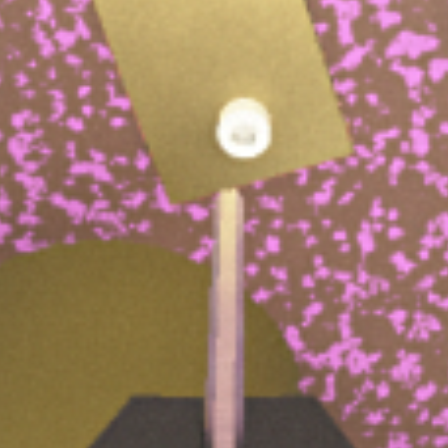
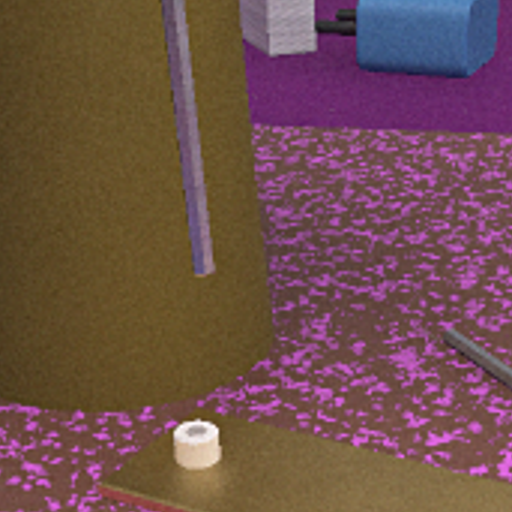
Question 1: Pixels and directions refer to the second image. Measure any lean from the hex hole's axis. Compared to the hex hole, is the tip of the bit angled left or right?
Right.
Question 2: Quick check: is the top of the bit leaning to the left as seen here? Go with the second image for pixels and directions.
Yes.
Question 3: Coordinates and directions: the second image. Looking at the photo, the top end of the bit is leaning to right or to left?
left
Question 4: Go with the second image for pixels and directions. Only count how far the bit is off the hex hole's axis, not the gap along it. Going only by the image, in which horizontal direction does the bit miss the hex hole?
Rightward
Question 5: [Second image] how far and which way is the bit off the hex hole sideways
3.1 mm right
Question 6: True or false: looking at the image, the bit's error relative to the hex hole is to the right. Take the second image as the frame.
True
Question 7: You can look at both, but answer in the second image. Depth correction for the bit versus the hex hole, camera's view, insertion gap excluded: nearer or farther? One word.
farther
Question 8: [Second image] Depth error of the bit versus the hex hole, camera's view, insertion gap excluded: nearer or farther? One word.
nearer
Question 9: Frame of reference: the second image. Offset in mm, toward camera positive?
2.2 mm
